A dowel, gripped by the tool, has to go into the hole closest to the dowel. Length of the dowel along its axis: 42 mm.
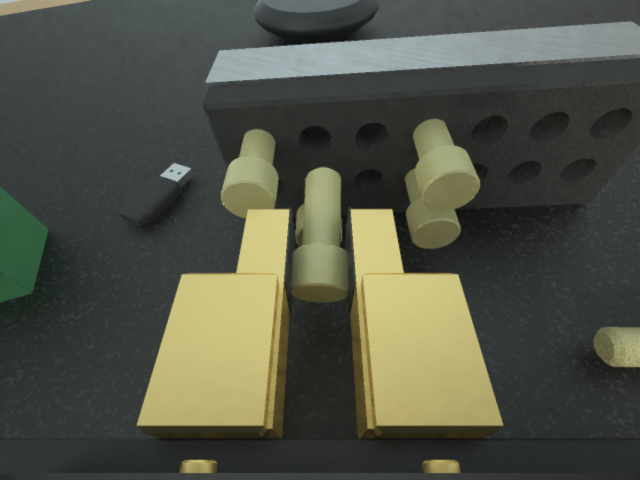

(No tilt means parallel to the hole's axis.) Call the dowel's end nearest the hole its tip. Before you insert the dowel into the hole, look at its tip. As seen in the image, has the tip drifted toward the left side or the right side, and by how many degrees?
The right side, 2 degrees

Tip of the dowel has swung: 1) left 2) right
2

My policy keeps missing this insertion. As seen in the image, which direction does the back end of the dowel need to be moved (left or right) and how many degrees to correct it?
Right, 2 degrees

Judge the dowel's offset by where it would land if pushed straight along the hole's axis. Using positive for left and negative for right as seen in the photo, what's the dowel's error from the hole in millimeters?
-3.0 mm

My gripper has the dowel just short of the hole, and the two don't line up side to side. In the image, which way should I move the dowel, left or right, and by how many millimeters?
Left, 3.0 mm

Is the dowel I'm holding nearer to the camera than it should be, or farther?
It's farther than it should be.

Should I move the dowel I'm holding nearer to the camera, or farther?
I should move it nearer.

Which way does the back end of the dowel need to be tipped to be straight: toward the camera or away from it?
The back end needs to be tipped toward the camera.

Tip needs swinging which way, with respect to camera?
Away from the camera.

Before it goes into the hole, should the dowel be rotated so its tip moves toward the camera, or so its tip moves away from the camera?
It should be rotated so its tip moves away from the camera.
